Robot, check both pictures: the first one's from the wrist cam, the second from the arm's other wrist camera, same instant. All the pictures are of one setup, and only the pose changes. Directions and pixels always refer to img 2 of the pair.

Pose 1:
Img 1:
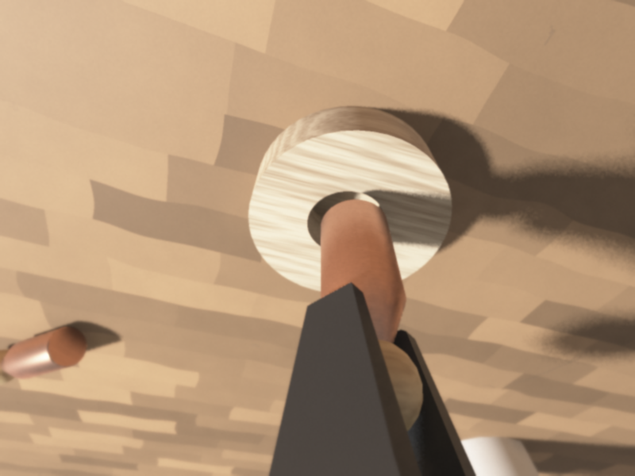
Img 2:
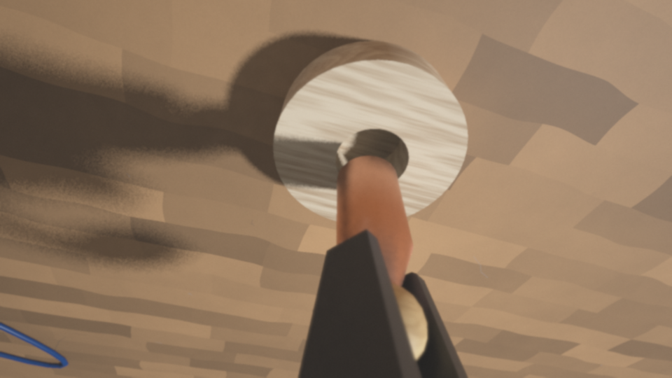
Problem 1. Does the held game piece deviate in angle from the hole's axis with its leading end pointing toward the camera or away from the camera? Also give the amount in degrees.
0.0°
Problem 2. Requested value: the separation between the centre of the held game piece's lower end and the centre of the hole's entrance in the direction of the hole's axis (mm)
6.3 mm

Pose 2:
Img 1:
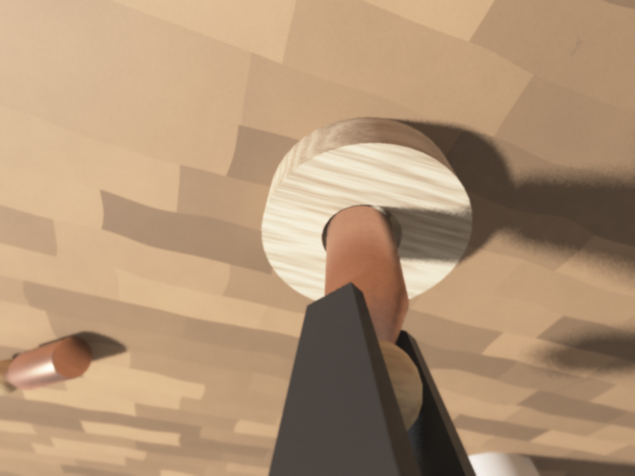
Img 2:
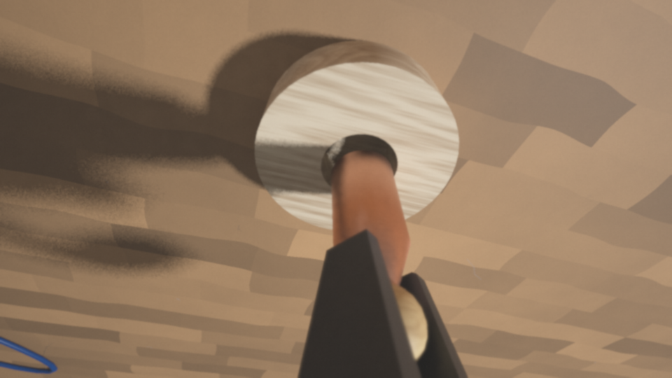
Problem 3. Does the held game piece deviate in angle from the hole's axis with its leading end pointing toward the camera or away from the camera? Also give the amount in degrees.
toward, 2.0°
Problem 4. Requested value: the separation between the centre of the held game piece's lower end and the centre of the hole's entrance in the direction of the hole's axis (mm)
0.6 mm

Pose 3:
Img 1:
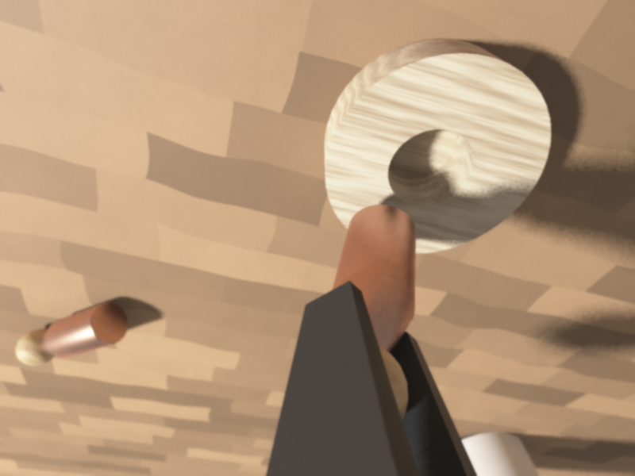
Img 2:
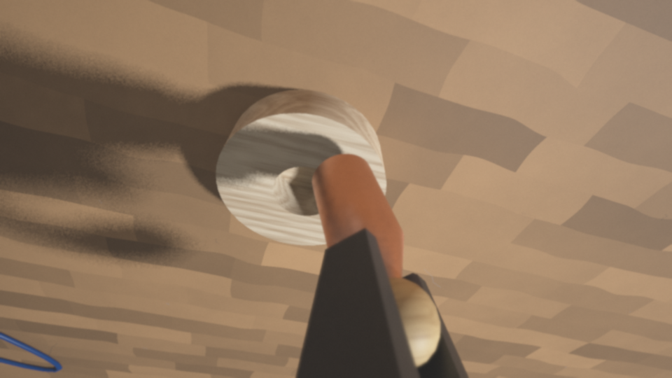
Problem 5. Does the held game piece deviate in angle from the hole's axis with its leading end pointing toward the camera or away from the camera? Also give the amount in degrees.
away, 1.3°
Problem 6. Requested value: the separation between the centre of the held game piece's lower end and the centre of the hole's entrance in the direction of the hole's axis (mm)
11.1 mm

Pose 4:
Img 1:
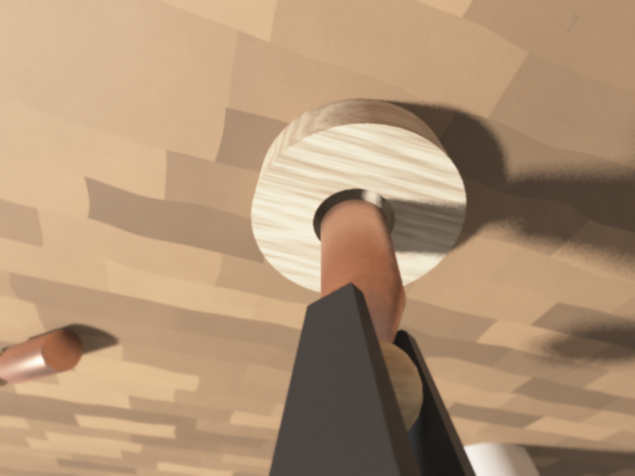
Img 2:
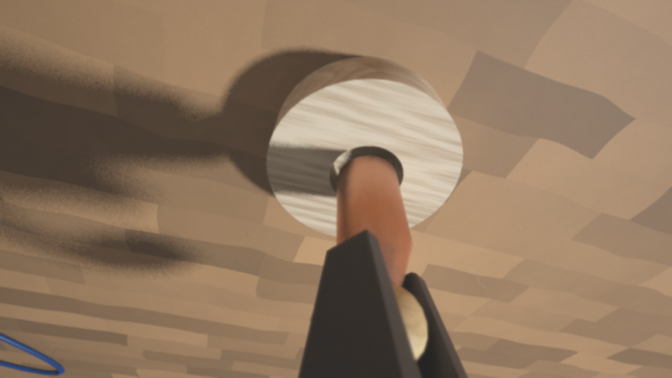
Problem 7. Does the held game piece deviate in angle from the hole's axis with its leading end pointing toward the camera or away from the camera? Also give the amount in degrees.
0.0°
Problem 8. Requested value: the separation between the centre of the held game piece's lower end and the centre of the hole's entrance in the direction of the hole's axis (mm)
1.6 mm
